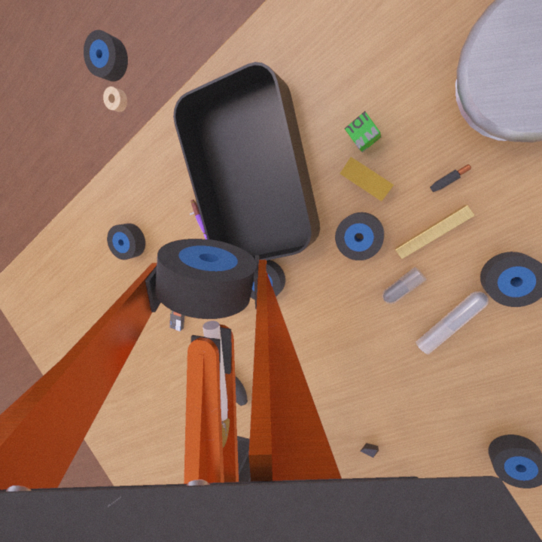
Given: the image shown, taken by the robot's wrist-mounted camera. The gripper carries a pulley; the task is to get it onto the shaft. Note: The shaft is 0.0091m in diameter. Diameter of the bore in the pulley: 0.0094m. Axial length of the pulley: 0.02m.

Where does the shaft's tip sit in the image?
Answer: [211, 325]

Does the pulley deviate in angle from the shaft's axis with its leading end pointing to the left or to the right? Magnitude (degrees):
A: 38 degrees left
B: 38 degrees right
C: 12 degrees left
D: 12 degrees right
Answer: C

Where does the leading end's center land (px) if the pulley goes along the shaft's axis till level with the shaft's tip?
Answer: [208, 328]

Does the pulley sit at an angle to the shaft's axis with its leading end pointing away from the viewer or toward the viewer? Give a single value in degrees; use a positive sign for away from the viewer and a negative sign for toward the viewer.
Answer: 5

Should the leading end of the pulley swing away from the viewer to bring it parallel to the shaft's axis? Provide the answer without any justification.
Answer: no

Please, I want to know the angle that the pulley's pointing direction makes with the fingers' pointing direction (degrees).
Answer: 89 degrees

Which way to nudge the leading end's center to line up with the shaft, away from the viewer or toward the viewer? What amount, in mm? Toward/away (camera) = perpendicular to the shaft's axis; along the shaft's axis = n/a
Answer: away, 3.4 mm

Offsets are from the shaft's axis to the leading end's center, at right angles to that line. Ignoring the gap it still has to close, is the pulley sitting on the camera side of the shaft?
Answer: Yes

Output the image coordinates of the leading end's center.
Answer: [204, 292]

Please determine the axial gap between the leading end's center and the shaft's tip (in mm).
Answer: 22.2 mm
